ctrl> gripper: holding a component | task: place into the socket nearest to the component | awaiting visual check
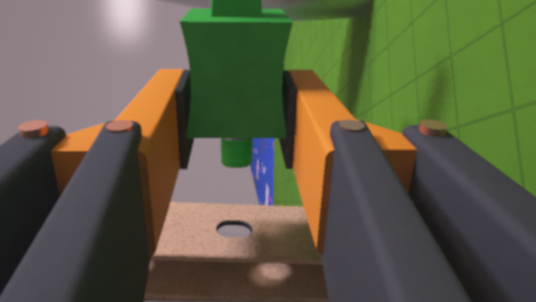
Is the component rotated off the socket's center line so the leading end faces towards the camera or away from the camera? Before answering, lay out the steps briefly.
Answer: Leading end at (236, 162)
30 mm back along its center line: (236, 72)
If it were straight, that would be at (241, 70)
The difference has a component of 1.1 px towards the camera
At about 0.79 px/mm, that's 1.1 / 0.79 = 1.4 mm
Its rear end leans asin(1.4 / 30) = 3° that way, so its leading end points away from the camera
Answer: Away
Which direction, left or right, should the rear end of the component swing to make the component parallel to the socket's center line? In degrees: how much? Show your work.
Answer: Leading end at (236, 162)
30 mm back along its center line: (236, 72)
If it were straight, that would be at (241, 70)
The difference has a component of 4.9 px left
At about 3.41 px/mm, that's 4.9 / 3.41 = 1.4 mm
Its rear end leans asin(1.4 / 30) = 3° that way, so its leading end points right
Answer: 3 degrees right
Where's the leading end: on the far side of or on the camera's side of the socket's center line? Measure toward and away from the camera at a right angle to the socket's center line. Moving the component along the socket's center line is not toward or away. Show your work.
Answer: Leading end at (236, 162), socket at (234, 228)
Gap along the axis ≈ 22.3 mm
Pushed straight in, it lands at (233, 221)
Its miss has a component of 7.3 px away from the camera
Scale that way ≈ 1.83 px/mm
Offset = 7.3 / 1.83 = 4.0 mm
Answer: Far side
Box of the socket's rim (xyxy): [217, 220, 251, 237]
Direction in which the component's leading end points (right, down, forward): [-0.01, 0.93, 0.37]
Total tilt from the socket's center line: 4 degrees
